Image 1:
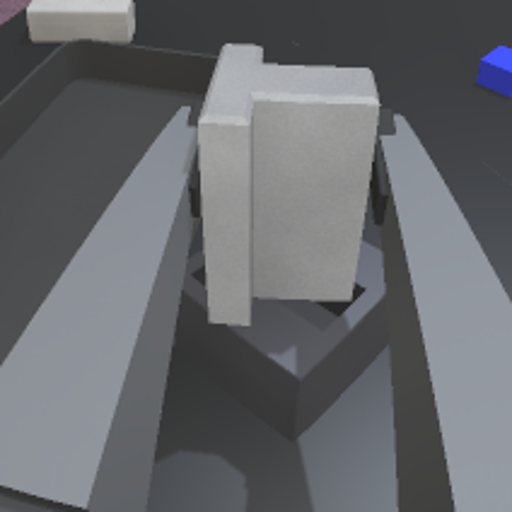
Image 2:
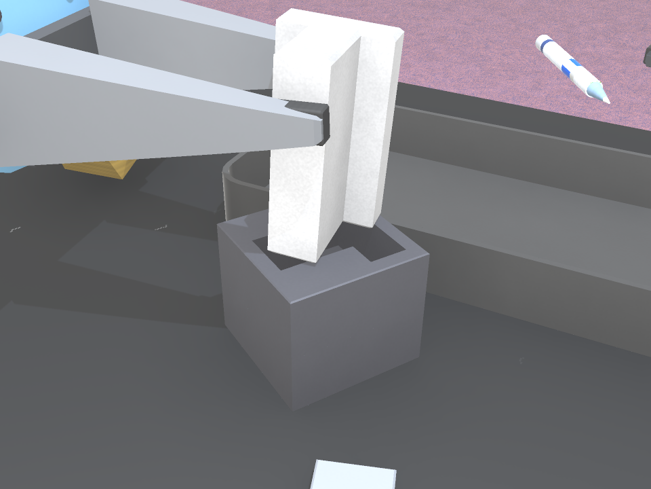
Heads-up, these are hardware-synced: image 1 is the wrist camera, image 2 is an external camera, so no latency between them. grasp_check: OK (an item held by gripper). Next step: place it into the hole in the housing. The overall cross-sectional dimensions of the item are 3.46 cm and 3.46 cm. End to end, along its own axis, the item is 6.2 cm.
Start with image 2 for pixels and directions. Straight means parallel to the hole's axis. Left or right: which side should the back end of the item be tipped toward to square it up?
Left
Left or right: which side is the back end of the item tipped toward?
Right
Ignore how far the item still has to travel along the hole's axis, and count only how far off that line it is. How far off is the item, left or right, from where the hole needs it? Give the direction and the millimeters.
2.6 mm left
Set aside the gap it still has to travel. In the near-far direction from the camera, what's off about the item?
It's too far from the camera.
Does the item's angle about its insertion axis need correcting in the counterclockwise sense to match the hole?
No.
